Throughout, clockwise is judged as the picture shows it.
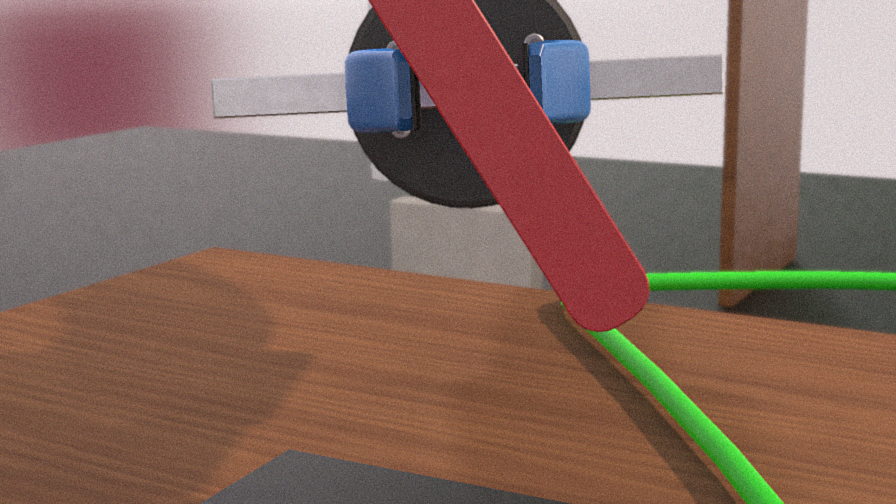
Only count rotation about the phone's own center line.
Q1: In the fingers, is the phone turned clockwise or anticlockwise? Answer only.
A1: anticlockwise
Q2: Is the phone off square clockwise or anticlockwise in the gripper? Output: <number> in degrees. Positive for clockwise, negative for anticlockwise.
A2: -30
